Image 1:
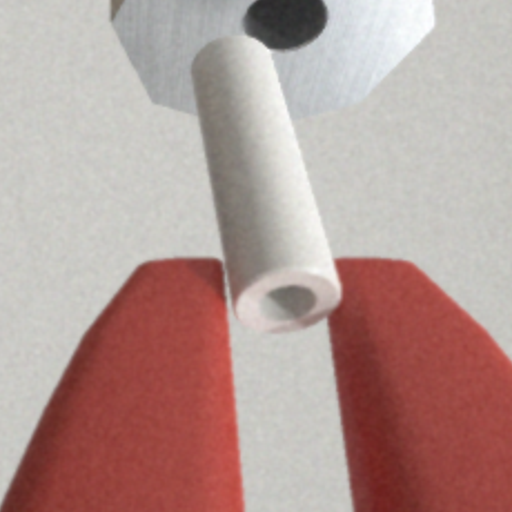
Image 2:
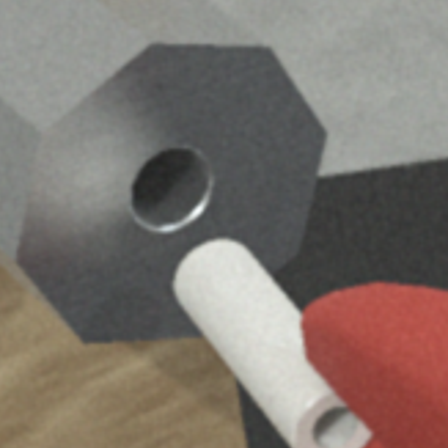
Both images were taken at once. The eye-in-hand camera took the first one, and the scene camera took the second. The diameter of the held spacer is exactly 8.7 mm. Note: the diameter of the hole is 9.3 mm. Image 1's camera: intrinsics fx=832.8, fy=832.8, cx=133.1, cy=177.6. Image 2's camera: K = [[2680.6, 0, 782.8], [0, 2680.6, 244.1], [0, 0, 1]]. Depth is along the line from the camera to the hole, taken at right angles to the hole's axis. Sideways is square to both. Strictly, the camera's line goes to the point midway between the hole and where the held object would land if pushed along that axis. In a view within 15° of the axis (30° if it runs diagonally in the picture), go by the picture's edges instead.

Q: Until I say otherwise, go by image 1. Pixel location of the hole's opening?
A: (284, 21)
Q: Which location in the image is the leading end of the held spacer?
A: (231, 69)
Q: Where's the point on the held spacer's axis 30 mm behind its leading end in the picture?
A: (285, 295)
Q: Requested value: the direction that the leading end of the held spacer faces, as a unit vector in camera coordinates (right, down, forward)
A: [-0.06, -0.70, 0.71]
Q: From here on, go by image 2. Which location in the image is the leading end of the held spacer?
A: (214, 277)
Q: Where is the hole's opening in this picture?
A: (171, 188)
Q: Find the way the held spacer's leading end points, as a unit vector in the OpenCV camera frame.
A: [-0.53, -0.46, 0.72]
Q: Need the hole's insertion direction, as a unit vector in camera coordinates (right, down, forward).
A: [-0.64, -0.43, 0.64]
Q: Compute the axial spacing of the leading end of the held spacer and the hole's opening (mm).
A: 7.9 mm
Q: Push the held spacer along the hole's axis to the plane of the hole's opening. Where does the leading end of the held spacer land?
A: (177, 245)
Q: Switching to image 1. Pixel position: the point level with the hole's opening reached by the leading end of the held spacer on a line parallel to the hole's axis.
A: (223, 18)
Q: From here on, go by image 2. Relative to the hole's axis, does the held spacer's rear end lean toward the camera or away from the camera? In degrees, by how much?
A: toward, 5 degrees
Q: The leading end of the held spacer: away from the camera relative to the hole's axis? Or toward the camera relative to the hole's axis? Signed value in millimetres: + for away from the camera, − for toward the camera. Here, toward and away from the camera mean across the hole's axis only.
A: 5.7
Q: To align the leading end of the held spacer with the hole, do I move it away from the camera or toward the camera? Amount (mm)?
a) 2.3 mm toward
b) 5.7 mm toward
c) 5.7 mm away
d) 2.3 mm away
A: b
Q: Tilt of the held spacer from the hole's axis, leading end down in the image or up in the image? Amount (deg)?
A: up, 6 degrees
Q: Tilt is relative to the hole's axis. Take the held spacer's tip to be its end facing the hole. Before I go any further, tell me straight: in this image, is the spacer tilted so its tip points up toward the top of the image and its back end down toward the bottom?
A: Yes
